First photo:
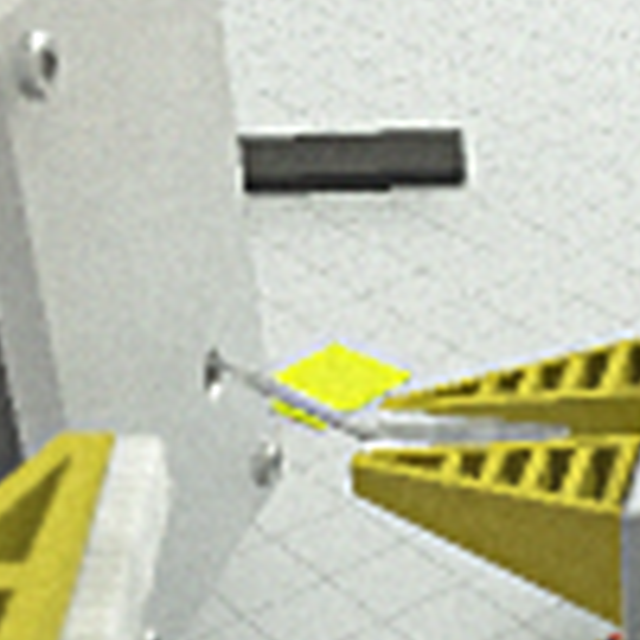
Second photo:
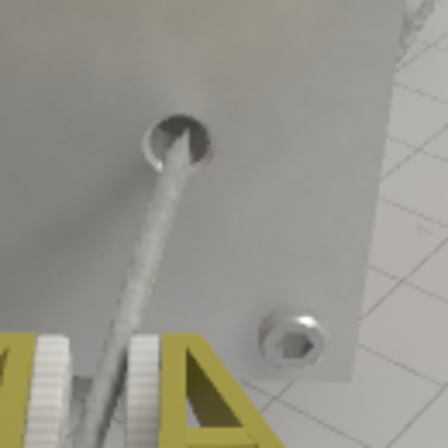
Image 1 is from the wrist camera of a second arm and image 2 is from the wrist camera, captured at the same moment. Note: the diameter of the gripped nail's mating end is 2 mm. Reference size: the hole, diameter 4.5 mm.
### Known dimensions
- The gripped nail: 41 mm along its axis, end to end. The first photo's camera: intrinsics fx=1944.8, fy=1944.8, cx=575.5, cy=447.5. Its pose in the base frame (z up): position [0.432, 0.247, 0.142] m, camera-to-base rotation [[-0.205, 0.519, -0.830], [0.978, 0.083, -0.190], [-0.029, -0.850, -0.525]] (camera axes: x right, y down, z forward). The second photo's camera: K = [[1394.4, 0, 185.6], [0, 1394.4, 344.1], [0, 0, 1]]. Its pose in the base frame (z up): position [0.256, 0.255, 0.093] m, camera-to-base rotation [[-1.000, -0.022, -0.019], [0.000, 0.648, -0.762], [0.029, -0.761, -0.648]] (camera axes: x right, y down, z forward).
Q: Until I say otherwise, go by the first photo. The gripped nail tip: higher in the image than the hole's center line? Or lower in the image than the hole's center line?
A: Higher
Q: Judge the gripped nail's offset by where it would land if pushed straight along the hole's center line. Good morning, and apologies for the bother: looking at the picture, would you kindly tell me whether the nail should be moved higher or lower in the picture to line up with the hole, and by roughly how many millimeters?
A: Lower, by 2 mm
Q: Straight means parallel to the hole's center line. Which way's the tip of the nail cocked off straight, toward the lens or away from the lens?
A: Away
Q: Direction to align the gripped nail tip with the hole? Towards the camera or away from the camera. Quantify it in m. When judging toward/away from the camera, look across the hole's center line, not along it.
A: 0.000 m
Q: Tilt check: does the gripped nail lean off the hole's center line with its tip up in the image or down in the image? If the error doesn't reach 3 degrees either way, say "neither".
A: Up
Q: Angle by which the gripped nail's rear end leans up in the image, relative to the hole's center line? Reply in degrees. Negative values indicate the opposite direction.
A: -20
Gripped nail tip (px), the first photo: [214, 360]
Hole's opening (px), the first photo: [213, 374]
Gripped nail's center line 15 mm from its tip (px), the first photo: [329, 415]
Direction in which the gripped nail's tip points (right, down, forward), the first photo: [-0.88, -0.42, 0.22]
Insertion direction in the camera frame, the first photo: [-0.98, -0.08, 0.19]
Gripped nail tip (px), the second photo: [186, 129]
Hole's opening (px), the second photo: [179, 145]
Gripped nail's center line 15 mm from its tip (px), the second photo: [137, 287]
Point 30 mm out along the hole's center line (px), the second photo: [177, 420]
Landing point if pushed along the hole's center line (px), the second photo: [186, 128]
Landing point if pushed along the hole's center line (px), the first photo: [212, 360]
